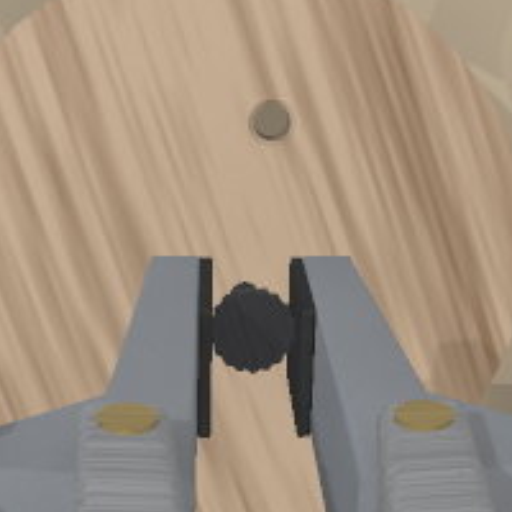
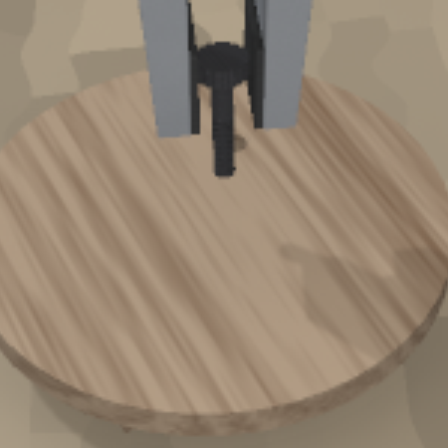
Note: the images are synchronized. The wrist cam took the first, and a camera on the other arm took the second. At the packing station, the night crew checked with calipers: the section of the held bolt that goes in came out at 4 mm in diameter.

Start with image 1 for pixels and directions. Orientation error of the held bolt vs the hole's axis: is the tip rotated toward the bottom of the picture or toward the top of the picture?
down
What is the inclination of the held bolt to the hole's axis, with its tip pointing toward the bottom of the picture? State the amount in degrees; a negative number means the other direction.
+6
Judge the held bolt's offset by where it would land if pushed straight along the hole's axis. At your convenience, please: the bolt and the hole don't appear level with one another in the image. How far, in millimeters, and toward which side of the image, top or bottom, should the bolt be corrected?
Toward the top, 22.0 mm
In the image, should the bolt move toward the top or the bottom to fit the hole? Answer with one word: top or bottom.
top
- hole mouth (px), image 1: (272, 123)
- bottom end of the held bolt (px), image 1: (244, 295)
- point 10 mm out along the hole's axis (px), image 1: (276, 132)
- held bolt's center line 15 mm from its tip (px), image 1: (249, 317)
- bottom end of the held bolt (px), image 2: (224, 172)
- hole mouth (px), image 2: (233, 140)
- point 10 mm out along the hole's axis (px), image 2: (232, 101)
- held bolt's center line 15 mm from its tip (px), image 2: (222, 101)
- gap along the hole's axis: 12.4 mm
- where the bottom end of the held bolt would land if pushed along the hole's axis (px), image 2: (225, 220)
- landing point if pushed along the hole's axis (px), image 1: (242, 272)
